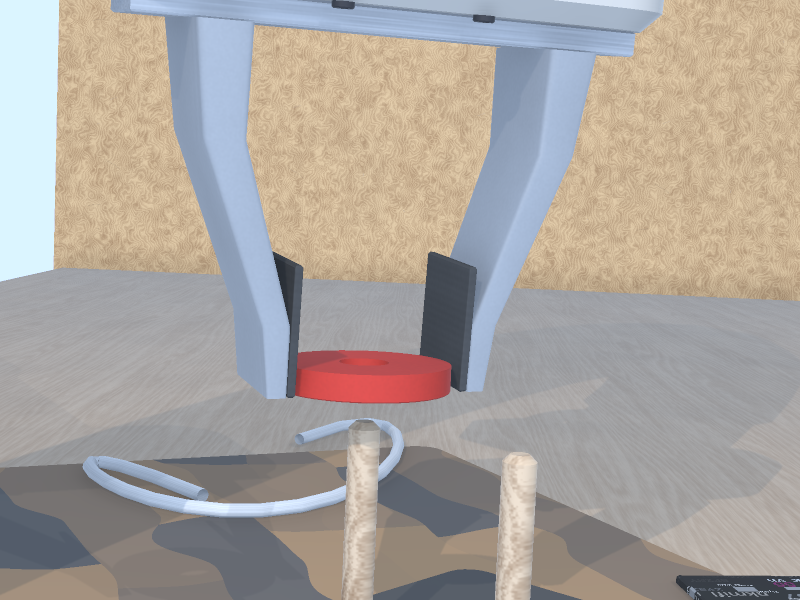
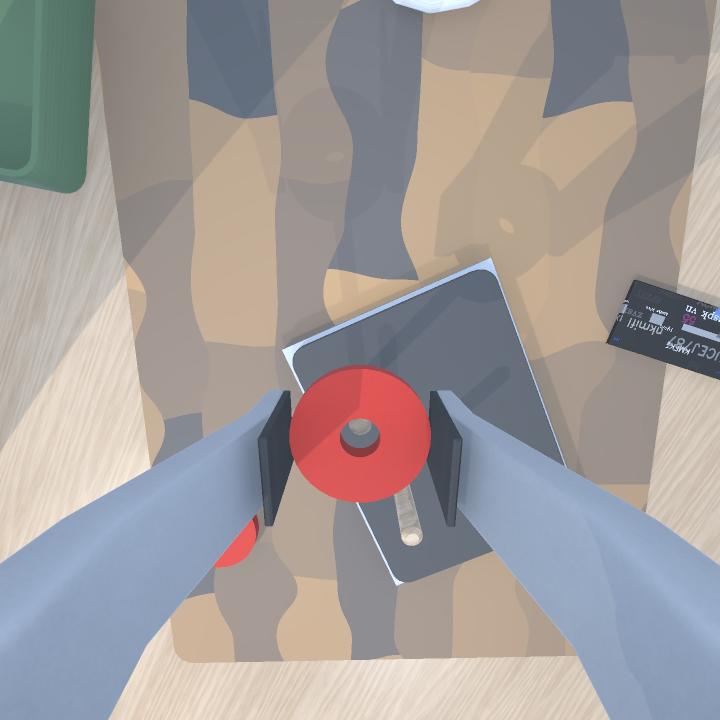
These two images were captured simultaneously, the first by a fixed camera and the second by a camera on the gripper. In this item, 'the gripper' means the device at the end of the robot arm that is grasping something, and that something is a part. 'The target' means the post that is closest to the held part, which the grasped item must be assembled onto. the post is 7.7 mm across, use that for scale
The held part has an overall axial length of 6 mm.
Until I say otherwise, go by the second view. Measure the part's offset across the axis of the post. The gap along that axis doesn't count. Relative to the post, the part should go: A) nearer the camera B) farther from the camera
B
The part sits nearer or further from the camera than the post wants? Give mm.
Nearer, 2 mm.
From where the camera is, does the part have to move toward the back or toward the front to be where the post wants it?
back
